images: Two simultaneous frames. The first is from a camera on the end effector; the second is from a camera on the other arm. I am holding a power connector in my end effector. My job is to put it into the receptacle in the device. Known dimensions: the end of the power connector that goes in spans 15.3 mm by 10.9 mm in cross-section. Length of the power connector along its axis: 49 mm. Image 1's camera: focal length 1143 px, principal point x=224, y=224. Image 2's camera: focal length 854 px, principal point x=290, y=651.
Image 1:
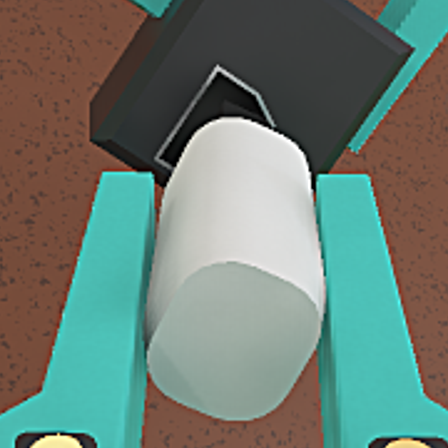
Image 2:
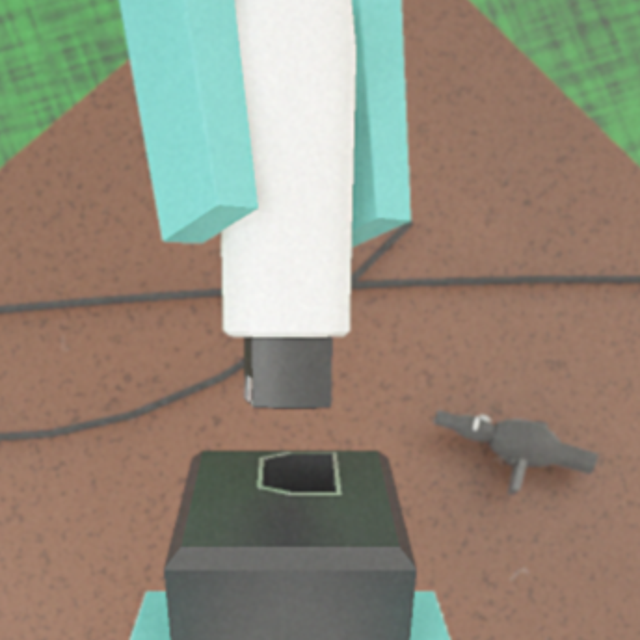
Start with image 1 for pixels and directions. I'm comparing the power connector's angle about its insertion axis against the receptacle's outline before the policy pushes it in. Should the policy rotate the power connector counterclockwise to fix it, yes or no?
No.
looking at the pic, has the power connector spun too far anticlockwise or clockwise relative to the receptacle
anticlockwise
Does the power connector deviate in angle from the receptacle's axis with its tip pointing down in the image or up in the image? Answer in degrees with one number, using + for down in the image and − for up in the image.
-10.5
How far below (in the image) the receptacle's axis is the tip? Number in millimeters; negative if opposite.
2.1
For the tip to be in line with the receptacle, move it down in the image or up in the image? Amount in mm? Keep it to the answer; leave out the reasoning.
up, 2.1 mm
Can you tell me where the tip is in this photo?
x=235, y=162
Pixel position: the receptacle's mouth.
x=219, y=135
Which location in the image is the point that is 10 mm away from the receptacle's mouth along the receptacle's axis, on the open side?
x=227, y=147
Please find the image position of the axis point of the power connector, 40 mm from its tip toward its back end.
x=233, y=300
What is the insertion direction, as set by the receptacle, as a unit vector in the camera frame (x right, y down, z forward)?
[-0.12, -0.25, 0.96]
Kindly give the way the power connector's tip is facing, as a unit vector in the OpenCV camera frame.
[0.01, -0.42, 0.91]
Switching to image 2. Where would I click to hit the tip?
x=285, y=404
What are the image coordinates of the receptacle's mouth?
x=298, y=472
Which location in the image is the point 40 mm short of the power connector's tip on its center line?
x=285, y=88
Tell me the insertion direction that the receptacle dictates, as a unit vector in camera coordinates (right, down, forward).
[0.00, 0.82, 0.57]
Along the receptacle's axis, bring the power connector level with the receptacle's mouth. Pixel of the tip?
x=285, y=469
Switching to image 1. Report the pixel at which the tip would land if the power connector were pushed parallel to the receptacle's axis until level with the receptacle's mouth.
x=226, y=148
